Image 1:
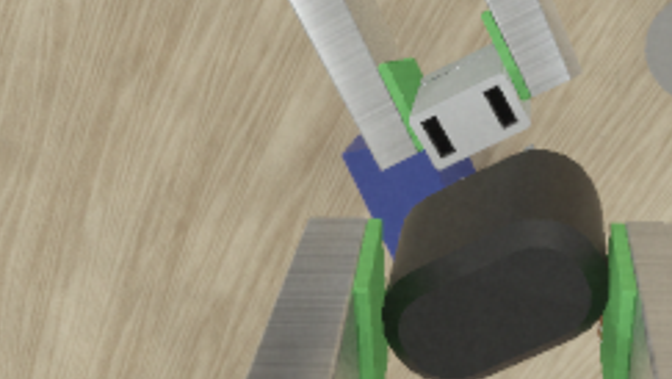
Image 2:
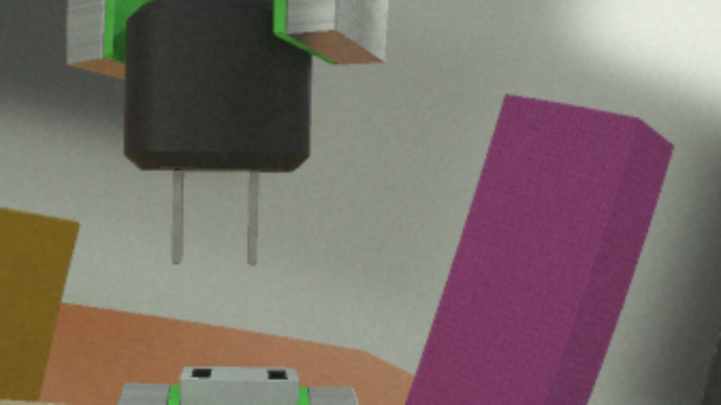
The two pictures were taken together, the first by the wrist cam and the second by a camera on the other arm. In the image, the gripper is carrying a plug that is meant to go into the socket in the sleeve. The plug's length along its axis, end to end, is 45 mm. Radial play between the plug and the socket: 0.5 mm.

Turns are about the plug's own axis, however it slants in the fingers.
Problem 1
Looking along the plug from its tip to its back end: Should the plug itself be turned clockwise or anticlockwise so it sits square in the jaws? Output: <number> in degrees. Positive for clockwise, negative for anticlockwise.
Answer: -29.5
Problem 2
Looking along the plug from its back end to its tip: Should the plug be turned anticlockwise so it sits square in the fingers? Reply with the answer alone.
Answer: No
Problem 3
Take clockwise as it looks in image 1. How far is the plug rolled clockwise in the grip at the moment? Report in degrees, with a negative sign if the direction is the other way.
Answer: -29.5
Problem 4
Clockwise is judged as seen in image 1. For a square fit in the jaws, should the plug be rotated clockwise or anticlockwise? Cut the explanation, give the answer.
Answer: Clockwise
